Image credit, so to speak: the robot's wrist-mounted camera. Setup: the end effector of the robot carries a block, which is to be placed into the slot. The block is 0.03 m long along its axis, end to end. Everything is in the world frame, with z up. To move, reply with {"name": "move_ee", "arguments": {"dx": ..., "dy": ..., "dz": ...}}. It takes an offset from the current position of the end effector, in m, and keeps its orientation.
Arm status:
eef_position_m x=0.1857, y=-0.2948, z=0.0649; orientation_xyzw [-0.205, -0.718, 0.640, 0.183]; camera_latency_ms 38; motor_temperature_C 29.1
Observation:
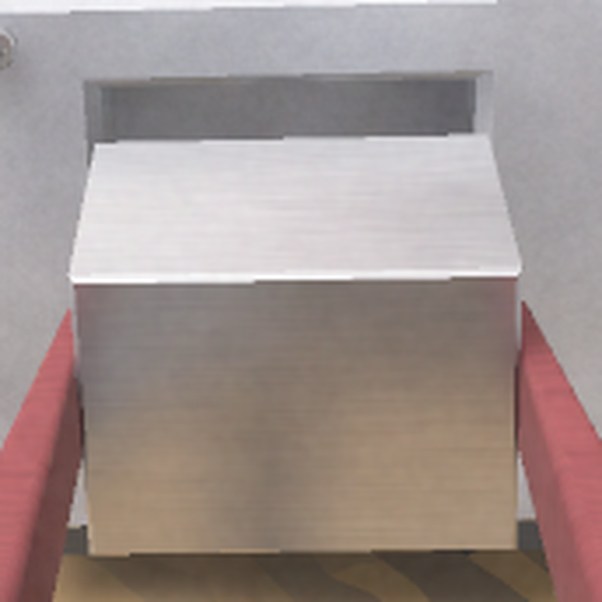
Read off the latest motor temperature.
29.1 C

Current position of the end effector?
x=0.1857, y=-0.2948, z=0.0649

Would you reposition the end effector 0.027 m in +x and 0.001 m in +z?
{"name": "move_ee", "arguments": {"dx": 0.0270, "dy": 0.0000, "dz": 0.0010}}
